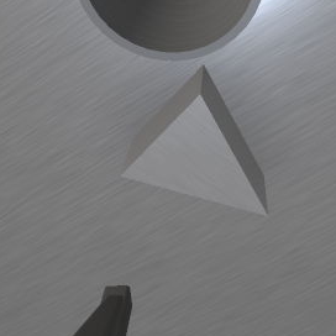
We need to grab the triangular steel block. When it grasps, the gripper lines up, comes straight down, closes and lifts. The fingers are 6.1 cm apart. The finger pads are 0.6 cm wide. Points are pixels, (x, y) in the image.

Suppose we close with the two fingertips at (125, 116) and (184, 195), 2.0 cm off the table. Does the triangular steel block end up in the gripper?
No.
